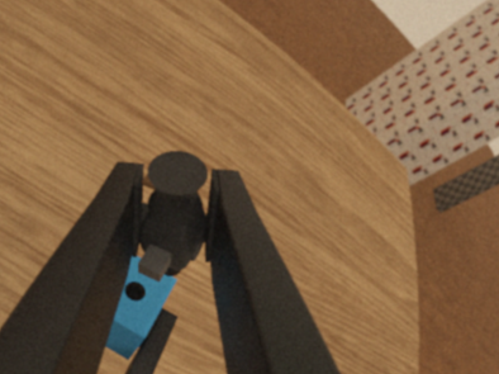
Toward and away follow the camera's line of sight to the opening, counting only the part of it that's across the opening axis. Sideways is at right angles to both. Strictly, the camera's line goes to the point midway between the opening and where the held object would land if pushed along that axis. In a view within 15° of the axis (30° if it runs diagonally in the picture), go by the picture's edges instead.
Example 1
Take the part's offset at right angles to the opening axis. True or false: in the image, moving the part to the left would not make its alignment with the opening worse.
True
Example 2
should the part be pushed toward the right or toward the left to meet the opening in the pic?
toward the left
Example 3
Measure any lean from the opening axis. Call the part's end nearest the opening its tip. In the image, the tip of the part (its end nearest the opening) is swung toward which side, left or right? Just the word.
right
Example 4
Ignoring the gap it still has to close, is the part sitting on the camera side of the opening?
No
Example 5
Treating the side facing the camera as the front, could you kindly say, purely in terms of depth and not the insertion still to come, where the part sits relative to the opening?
Behind it
